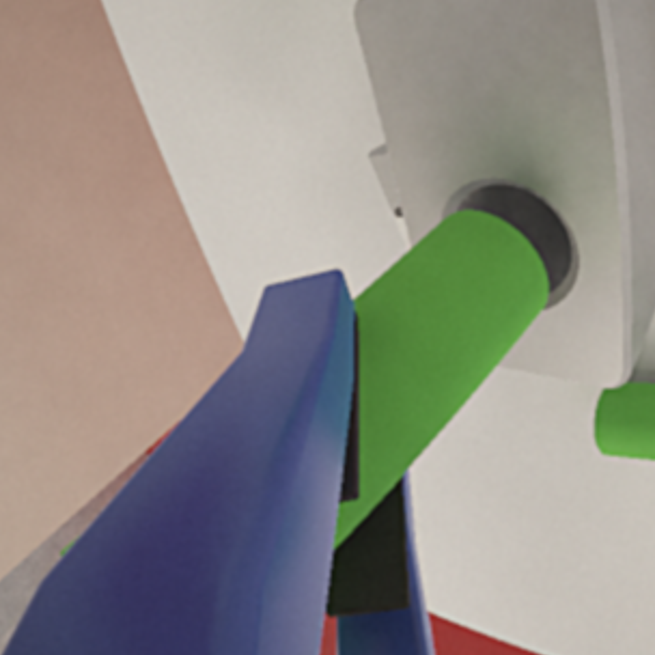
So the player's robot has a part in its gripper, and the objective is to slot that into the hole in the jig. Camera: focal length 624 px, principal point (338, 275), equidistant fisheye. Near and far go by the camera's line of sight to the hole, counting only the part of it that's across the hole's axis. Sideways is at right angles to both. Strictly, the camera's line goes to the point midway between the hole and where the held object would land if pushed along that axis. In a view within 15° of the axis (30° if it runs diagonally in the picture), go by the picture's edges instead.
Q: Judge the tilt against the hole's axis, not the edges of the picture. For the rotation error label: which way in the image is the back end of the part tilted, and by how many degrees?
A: Left, 3°

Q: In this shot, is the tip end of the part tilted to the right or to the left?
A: It's tilted to the right.

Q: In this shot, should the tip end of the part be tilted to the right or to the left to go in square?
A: It should be tilted to the left.

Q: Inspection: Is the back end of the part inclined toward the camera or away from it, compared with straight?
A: The back end is inclined 7° away from the camera.
